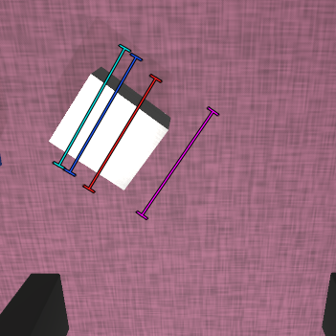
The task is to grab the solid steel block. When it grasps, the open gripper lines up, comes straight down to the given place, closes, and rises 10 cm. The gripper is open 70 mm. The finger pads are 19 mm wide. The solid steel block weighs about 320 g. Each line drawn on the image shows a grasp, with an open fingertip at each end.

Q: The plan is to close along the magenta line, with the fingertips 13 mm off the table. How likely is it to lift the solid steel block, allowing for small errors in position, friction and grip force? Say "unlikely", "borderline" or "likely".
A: unlikely
